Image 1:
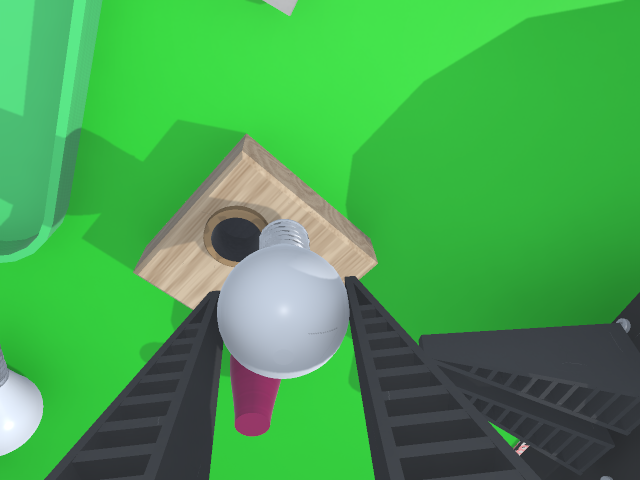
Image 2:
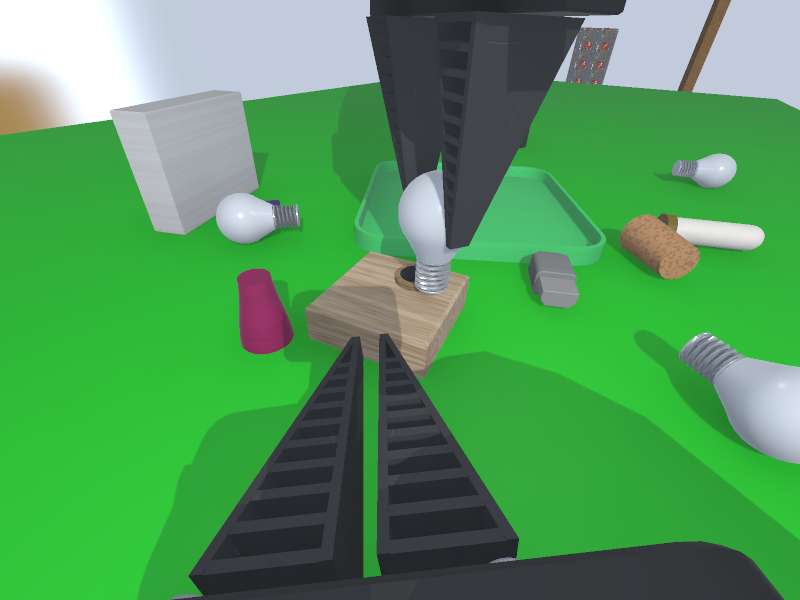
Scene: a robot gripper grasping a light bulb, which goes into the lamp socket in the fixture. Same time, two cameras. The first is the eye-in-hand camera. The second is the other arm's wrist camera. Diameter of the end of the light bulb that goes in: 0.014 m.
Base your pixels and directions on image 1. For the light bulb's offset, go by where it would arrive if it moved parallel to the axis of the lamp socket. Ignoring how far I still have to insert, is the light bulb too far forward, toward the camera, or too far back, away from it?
It's too far forward.
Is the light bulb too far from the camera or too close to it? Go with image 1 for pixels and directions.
Too close to the camera, by 3.1 mm.
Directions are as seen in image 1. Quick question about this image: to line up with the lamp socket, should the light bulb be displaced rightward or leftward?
It should be displaced leftward.
